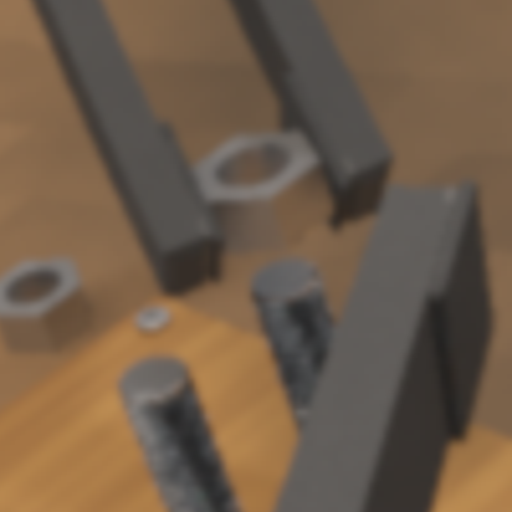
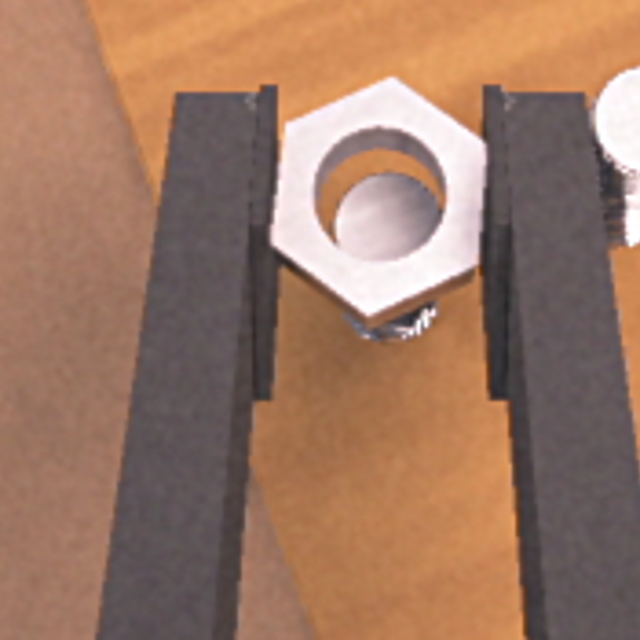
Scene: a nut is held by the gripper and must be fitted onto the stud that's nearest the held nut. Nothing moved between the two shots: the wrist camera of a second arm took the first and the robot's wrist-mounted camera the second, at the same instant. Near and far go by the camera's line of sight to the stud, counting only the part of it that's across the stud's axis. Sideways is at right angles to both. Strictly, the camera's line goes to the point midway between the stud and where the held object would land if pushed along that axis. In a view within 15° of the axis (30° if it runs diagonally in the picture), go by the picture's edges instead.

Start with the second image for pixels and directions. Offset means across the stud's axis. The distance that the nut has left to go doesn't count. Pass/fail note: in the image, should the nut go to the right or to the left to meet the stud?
To the right
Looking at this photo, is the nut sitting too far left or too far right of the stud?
It's sitting too far left.
